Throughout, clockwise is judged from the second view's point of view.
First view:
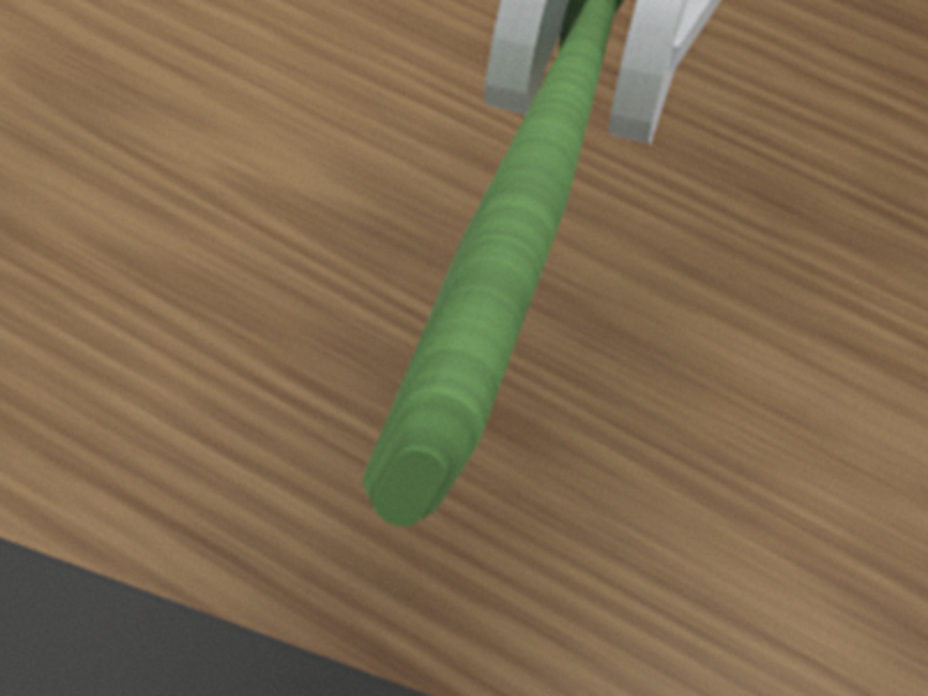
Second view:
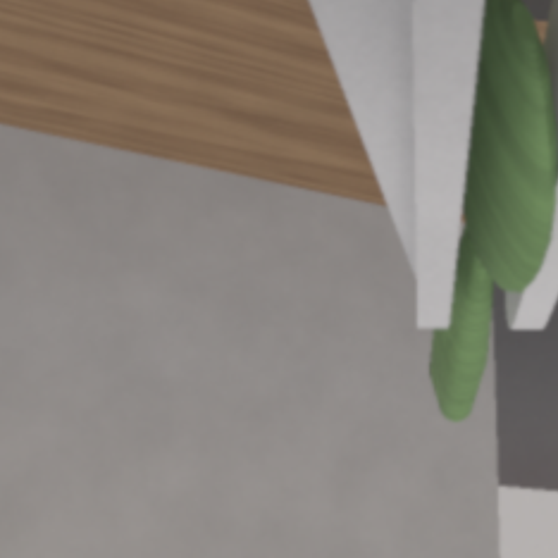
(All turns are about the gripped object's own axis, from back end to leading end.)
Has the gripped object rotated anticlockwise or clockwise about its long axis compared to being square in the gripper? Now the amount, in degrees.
Anticlockwise, 16.2 deg

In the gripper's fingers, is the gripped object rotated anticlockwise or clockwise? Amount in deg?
Anticlockwise, 16.2 deg

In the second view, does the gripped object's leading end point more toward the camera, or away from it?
Away
